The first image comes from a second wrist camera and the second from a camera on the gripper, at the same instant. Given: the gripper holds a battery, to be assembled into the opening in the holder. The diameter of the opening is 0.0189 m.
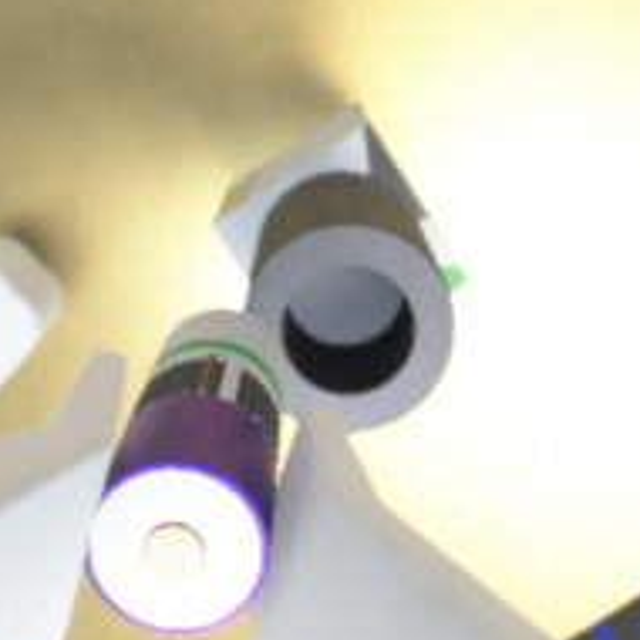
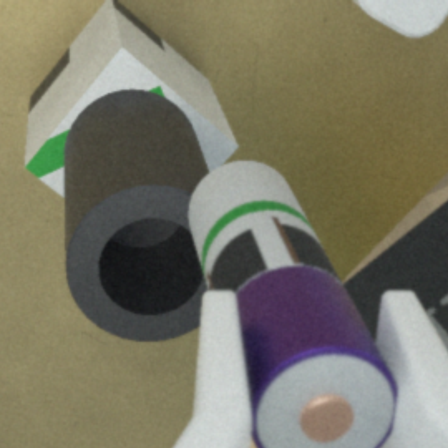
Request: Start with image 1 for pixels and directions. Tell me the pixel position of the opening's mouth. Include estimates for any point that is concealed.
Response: (348,330)

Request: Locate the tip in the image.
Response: (222,369)

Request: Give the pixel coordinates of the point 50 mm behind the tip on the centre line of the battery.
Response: (188,495)

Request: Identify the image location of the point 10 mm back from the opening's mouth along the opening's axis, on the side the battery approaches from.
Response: (350,348)

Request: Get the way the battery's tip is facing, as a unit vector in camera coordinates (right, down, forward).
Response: [0.10, -0.22, 0.97]

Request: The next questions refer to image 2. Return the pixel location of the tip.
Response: (240,211)

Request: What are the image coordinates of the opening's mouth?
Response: (151,268)

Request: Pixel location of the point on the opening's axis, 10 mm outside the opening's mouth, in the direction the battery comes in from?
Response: (156,293)

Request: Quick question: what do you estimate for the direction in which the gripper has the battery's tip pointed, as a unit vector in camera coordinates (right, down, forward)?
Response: [-0.08, -0.53, 0.85]

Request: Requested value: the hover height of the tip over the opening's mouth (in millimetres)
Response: 0.2 mm

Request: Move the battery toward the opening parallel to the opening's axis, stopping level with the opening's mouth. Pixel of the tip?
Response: (240,210)

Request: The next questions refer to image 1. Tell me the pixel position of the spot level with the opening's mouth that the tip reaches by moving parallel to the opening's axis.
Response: (222,369)

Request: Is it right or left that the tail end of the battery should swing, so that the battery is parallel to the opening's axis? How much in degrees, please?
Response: 0°

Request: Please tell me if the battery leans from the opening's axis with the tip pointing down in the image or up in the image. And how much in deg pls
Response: 0°

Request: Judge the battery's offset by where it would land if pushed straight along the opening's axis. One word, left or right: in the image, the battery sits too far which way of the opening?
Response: left

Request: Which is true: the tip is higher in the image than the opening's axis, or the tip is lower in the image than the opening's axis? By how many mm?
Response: lower, 5.9 mm

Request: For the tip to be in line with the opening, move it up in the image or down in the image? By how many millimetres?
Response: up, 5.9 mm

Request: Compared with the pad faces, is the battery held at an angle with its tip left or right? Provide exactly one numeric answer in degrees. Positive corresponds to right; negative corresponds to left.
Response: 5
